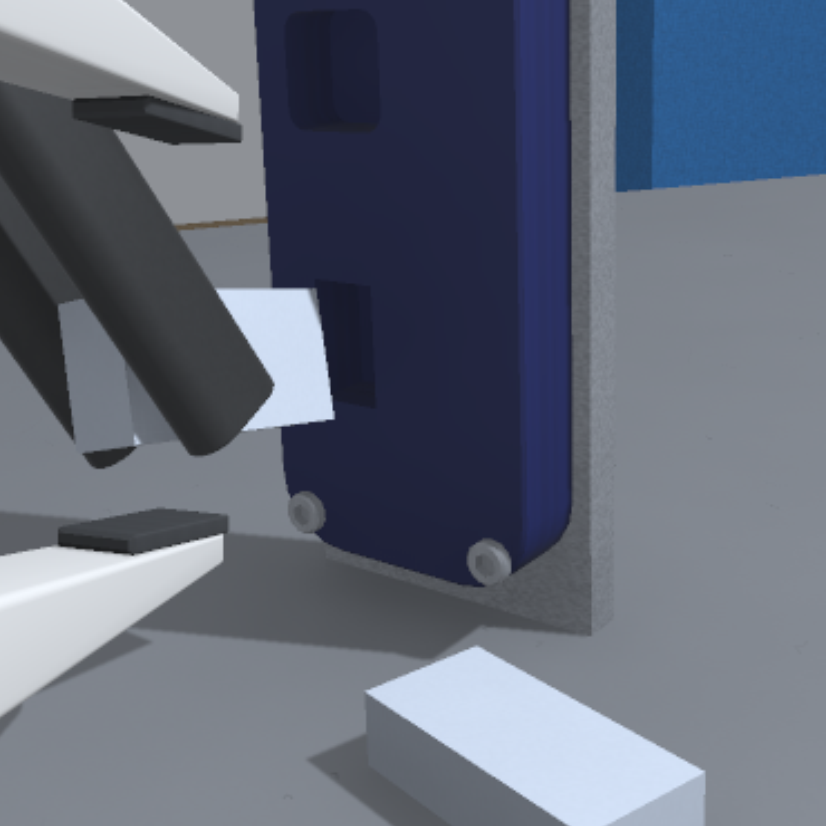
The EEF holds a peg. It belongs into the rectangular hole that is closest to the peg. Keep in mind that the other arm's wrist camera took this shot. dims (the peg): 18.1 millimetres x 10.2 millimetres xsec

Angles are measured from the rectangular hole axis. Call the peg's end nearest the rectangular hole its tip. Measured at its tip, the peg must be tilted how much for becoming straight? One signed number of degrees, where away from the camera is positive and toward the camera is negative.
-6°

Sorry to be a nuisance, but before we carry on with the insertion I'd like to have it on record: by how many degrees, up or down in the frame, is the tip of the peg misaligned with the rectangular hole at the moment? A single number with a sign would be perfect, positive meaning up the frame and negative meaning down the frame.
-10°

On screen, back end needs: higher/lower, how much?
Lower, 10°

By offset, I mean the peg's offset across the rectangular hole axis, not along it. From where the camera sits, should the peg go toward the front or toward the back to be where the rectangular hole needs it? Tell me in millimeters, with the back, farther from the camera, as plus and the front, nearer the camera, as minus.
+1.0 mm

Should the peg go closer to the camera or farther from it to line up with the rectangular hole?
Farther

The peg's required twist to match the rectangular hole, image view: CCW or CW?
CW

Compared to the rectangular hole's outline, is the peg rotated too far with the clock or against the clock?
against
